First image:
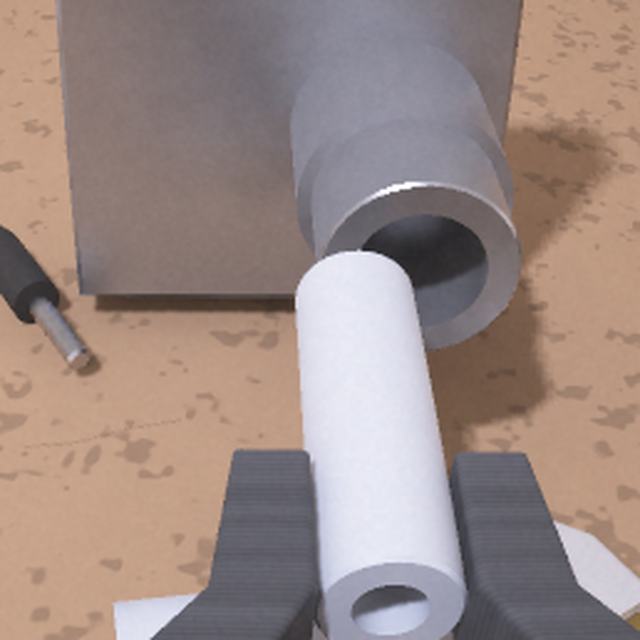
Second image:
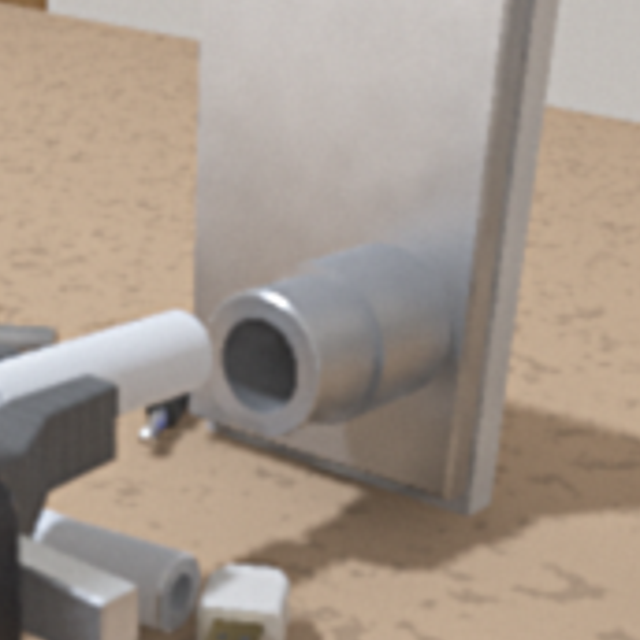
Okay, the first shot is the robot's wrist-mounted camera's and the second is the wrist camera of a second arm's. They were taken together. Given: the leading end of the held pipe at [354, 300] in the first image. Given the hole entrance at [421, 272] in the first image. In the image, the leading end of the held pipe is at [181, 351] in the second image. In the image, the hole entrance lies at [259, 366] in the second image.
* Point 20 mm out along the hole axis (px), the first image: [442, 376]
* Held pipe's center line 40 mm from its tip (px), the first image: [385, 562]
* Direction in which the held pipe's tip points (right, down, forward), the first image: [0.02, -0.66, 0.75]
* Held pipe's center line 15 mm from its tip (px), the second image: [121, 370]
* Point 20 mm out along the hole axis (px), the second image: [183, 393]
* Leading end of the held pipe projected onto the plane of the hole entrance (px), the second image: [218, 339]
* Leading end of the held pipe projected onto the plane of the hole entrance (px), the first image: [348, 252]
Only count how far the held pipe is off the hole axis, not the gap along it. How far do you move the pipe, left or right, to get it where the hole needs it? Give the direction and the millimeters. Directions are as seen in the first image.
8 mm right
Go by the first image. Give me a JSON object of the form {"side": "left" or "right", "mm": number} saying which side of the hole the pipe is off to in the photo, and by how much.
{"side": "left", "mm": 8}
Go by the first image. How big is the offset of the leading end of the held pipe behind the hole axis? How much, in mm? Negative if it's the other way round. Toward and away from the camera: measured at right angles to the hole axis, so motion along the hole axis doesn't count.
-5
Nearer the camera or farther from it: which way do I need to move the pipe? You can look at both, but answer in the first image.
Farther from it.
